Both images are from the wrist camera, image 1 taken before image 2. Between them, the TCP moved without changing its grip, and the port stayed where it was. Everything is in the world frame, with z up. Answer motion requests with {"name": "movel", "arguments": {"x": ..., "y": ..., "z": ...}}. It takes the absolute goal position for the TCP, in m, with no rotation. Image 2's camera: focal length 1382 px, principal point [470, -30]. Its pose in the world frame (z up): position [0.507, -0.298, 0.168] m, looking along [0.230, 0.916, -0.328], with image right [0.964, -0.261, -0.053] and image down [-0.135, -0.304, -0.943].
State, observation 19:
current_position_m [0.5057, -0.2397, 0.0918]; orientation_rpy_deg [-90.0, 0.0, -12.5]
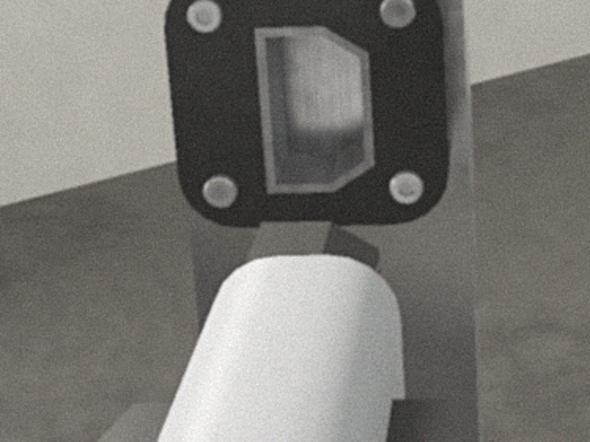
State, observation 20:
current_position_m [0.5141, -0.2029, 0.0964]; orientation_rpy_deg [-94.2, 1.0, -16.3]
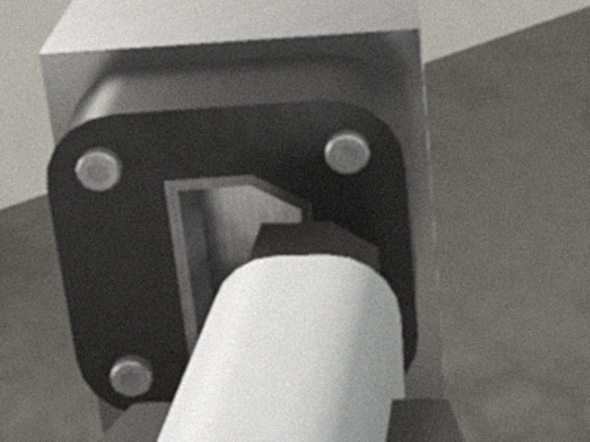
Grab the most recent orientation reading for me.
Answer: [-94.2, 1.0, -16.3]

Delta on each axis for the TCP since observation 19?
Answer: [0.0084, 0.0368, 0.0046]
